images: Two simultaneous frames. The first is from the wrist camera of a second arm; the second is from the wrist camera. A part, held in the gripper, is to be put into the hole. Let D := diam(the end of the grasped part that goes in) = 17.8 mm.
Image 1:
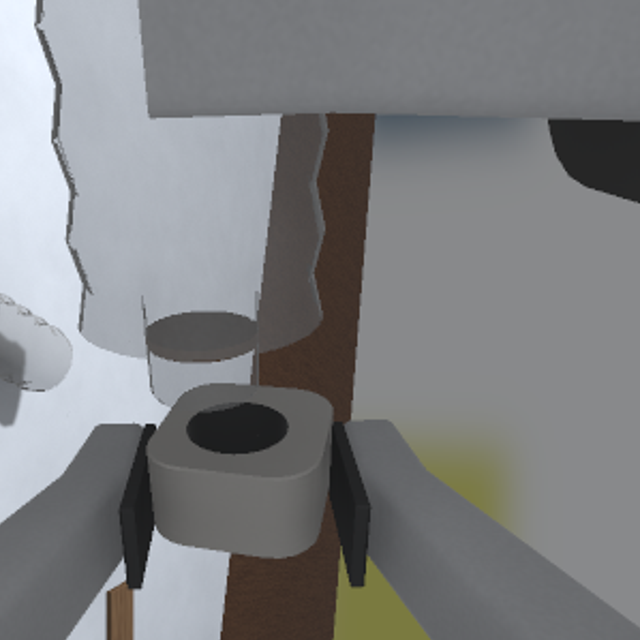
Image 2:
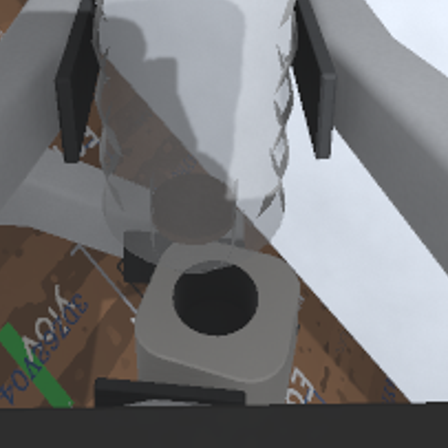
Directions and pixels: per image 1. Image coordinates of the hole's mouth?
[237, 426]
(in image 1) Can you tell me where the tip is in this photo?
[205, 388]
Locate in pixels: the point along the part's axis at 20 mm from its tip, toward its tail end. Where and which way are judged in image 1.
[198, 268]
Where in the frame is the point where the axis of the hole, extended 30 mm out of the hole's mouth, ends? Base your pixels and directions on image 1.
[231, 261]
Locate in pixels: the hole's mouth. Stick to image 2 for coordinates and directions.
[215, 295]
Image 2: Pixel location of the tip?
[193, 240]
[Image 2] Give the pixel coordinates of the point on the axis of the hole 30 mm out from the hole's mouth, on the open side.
[215, 186]
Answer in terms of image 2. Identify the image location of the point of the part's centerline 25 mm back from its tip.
[194, 146]
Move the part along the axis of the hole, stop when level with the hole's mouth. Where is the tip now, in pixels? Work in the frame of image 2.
[193, 275]
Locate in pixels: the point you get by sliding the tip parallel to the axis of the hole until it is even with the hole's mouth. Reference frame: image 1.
[208, 441]
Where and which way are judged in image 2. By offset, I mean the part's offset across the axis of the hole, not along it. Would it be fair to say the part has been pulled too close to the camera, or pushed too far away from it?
pushed
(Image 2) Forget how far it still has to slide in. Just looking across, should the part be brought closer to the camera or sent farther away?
closer
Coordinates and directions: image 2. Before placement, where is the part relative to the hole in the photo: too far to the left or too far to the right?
It's too far to the left.
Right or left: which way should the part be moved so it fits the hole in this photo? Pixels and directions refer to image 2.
right
